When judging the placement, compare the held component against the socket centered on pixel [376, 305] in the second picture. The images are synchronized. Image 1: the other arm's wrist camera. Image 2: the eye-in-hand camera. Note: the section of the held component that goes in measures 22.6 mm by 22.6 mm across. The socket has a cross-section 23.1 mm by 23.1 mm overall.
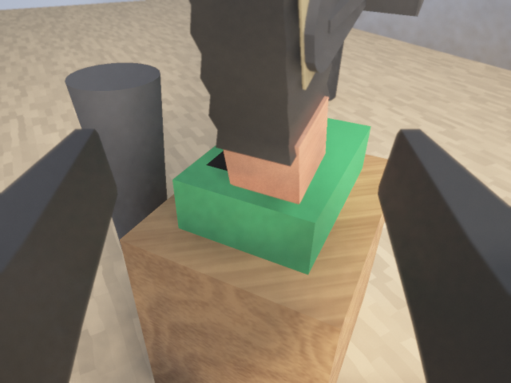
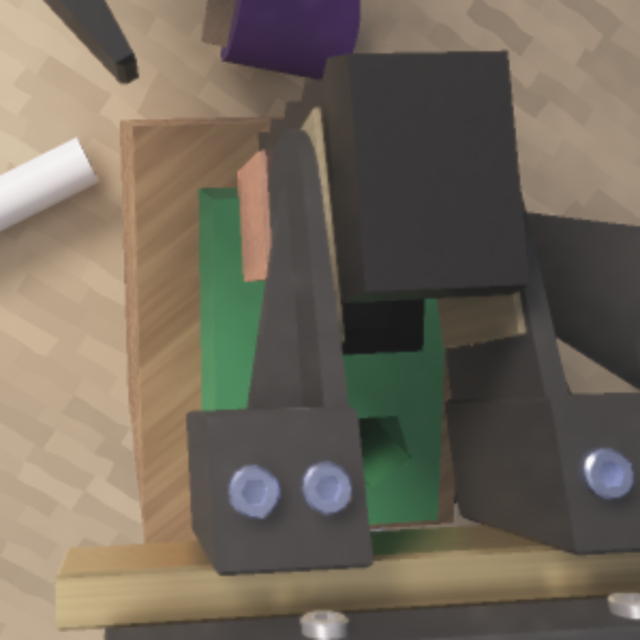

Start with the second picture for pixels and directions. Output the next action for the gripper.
Swing the held component's tail end 15 degrees down in the image, pivoting on its tip. Move the held component 23.4 mm right and 21.3 mm down in the image. Then guide it straight in.
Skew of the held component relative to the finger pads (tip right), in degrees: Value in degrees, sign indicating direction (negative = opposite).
-1
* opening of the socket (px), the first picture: (245, 158)
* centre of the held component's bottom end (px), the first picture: (278, 170)
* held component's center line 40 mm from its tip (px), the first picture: (270, 51)
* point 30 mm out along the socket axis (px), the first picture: (246, 85)
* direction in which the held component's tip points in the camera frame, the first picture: [0.11, 0.67, 0.73]
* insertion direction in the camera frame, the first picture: [-0.01, 0.83, 0.56]
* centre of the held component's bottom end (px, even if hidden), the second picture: (293, 224)
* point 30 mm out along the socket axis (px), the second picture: (435, 347)
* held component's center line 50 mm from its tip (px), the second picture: (386, 188)
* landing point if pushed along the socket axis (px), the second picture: (278, 215)
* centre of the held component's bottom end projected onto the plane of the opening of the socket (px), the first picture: (276, 203)
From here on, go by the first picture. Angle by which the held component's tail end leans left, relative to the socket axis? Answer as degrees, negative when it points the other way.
+6
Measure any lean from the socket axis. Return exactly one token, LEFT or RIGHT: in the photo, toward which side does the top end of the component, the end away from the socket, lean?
LEFT
